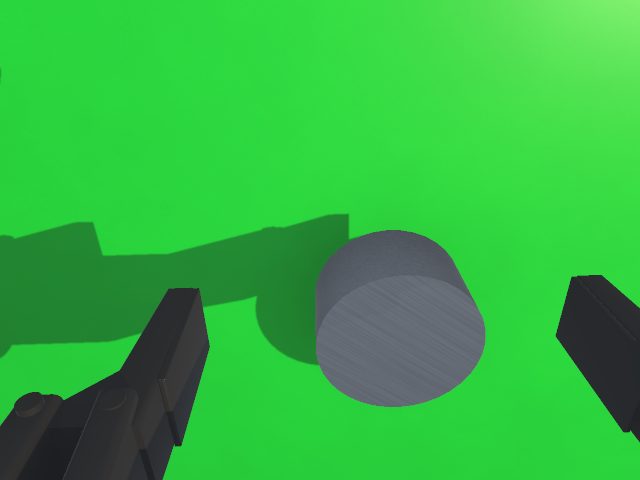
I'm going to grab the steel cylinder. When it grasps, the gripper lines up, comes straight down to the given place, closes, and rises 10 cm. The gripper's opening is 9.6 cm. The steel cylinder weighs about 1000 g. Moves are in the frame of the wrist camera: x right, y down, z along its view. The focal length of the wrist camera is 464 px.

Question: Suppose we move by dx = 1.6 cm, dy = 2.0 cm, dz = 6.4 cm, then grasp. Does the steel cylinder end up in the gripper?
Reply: Yes

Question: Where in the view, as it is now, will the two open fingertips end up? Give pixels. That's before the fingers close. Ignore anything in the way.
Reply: [282, 340] and [518, 333]

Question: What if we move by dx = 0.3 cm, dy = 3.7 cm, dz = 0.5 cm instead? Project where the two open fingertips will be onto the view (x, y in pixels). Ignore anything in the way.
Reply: [219, 447] and [563, 436]

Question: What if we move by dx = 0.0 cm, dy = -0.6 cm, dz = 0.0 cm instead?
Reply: [205, 294] and [562, 282]
